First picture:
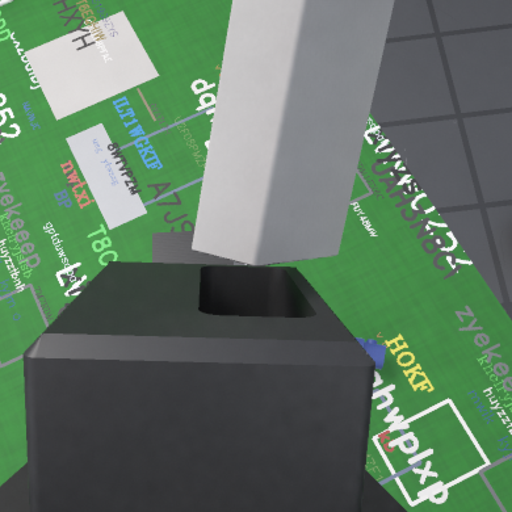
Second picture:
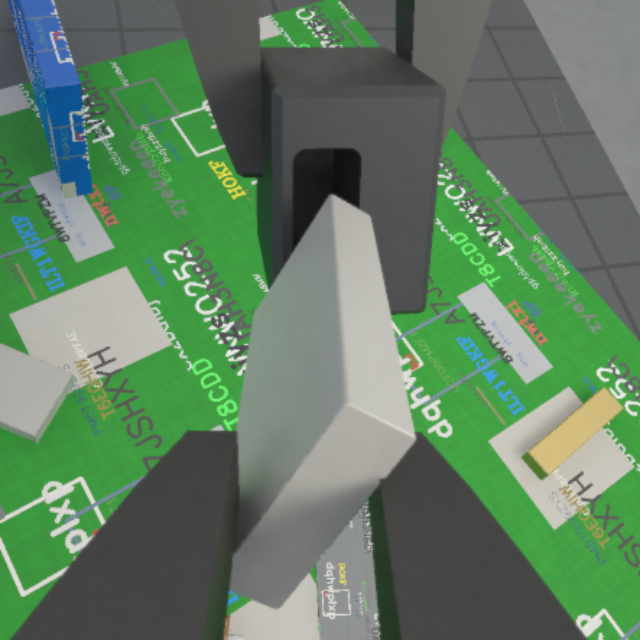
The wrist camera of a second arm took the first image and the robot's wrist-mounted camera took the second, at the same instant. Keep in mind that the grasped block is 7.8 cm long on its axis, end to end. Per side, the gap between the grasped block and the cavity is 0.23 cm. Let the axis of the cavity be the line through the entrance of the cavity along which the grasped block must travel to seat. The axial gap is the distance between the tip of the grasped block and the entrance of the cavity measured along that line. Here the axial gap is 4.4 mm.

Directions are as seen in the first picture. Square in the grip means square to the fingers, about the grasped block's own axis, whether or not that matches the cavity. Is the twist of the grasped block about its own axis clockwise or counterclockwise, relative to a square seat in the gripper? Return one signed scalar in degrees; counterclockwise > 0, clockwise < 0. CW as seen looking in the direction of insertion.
-30
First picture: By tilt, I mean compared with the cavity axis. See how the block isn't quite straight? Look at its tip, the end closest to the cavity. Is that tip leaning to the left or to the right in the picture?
Left
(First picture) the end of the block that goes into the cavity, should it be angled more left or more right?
right
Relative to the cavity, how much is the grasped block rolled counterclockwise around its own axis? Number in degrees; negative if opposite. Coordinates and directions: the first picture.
-30
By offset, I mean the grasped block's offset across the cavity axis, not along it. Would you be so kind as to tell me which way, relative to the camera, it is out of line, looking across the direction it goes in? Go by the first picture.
Away from the camera
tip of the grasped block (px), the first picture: (273,253)
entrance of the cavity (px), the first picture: (249,286)
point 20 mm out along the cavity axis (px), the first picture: (255,152)
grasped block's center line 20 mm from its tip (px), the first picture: (298,126)
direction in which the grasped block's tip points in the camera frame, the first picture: [-0.17, 0.95, 0.25]
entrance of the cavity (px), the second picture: (325,233)
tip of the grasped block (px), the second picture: (310,267)
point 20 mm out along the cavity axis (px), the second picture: (340,269)
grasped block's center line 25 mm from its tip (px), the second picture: (310,320)
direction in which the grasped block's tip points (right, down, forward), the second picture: [-0.02, -0.43, 0.90]
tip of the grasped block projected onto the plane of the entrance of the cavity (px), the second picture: (307,259)
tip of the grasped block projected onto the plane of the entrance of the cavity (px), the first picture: (271,280)
